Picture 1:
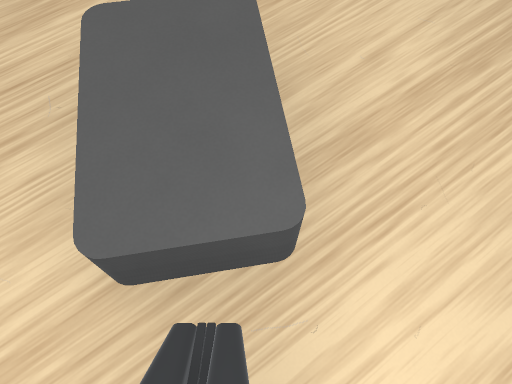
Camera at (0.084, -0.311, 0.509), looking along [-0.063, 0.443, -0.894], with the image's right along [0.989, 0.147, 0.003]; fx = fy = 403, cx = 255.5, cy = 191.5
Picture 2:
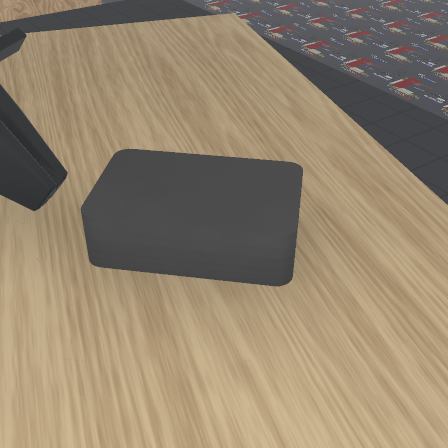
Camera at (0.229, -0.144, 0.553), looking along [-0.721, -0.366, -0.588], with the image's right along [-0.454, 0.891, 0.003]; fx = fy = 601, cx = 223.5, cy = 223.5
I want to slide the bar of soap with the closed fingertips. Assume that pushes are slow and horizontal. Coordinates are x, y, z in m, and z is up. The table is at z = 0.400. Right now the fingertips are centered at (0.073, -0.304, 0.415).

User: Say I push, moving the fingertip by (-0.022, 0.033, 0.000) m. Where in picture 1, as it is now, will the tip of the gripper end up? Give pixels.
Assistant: (150, 200)

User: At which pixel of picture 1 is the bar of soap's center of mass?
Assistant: (186, 126)

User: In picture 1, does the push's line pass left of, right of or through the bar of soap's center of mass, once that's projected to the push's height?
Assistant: Left of it

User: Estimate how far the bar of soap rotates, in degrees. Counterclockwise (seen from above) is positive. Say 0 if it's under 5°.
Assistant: -12

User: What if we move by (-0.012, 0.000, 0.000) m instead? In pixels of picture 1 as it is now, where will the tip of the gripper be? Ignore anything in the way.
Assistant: (156, 342)

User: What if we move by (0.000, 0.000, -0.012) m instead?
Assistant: (213, 355)
